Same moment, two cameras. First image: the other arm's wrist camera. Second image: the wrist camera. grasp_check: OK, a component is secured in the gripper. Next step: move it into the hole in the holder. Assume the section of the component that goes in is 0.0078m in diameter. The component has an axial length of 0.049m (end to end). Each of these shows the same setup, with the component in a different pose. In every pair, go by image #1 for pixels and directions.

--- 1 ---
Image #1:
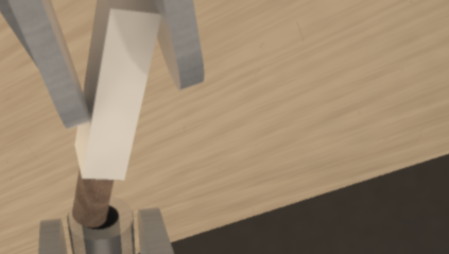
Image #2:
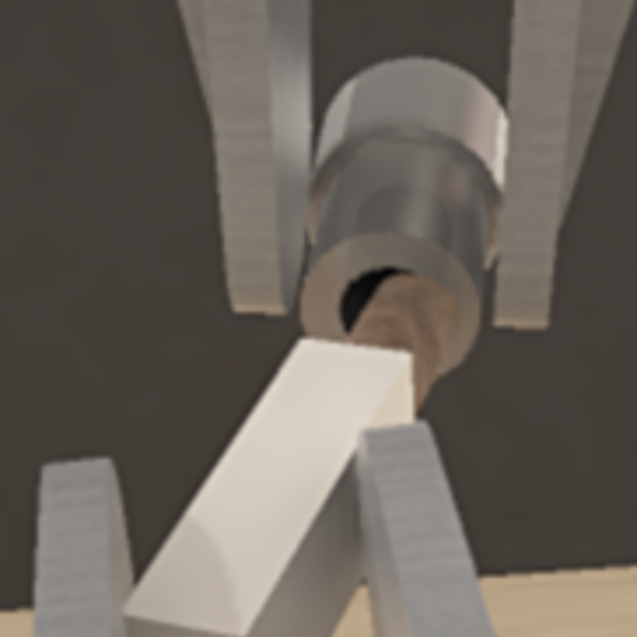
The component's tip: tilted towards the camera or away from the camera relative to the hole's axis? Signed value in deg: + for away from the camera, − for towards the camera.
-2
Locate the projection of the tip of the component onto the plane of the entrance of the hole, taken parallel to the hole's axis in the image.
(89, 219)

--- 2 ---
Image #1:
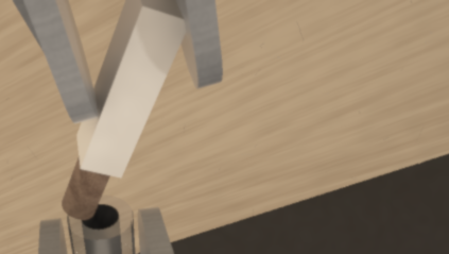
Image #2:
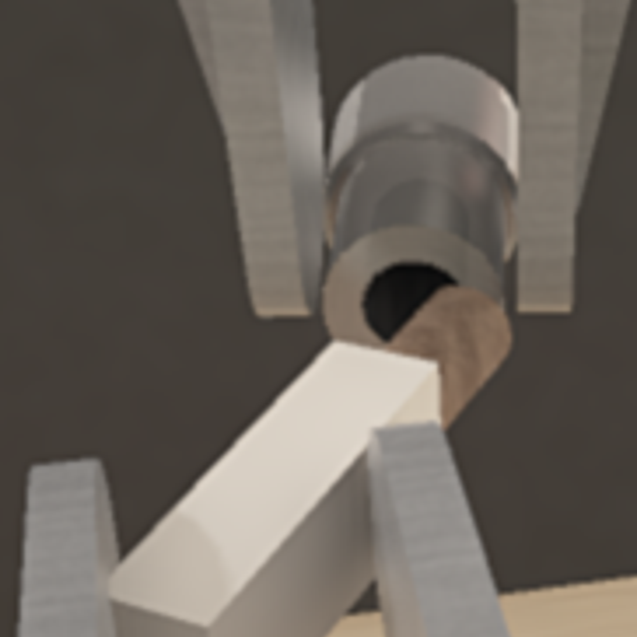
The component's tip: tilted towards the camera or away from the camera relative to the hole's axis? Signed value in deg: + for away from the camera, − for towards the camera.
0
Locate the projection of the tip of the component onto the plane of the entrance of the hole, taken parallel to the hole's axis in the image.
(78, 217)

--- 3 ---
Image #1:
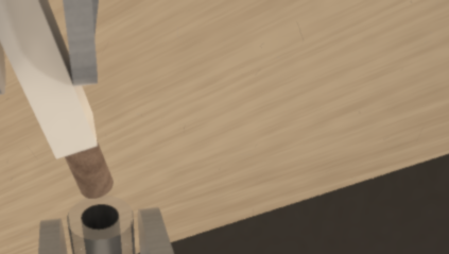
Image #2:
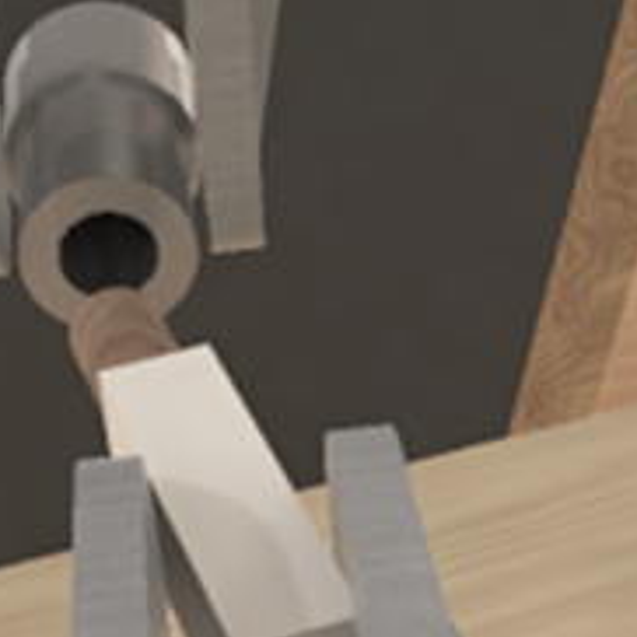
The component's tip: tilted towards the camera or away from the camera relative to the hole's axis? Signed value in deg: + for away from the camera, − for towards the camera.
0
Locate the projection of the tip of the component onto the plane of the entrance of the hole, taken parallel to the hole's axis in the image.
(99, 206)

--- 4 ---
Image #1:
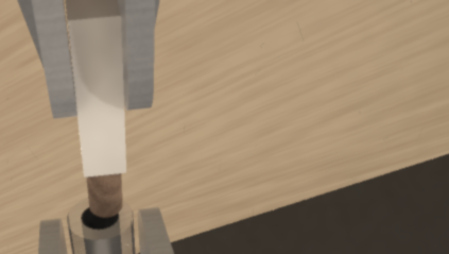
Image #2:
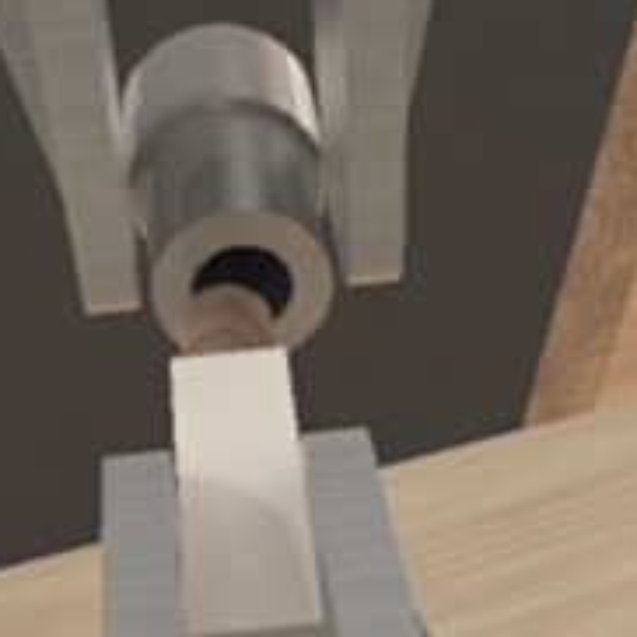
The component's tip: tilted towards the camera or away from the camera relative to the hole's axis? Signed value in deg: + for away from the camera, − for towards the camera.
4
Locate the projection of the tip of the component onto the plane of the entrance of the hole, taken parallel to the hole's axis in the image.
(106, 207)

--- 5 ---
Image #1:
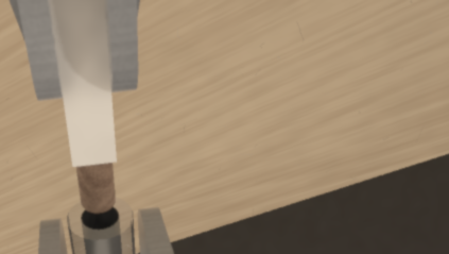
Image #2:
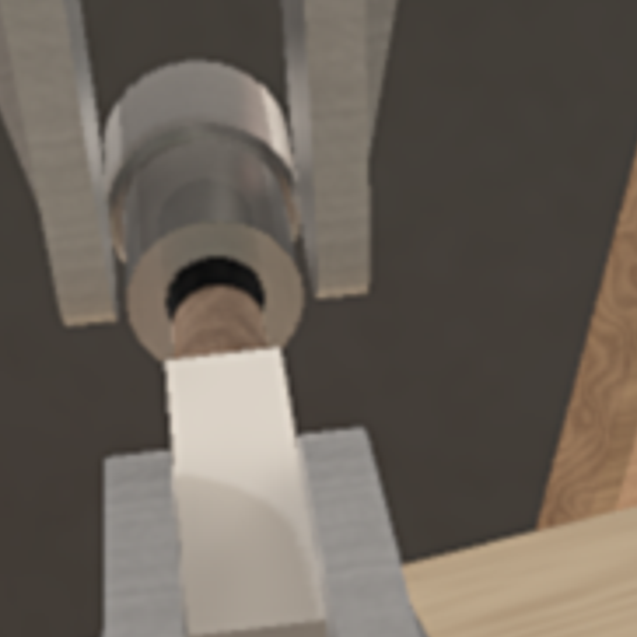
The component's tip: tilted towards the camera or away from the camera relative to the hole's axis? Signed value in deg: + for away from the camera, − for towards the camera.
0
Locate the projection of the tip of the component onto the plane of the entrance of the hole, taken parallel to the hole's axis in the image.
(99, 216)
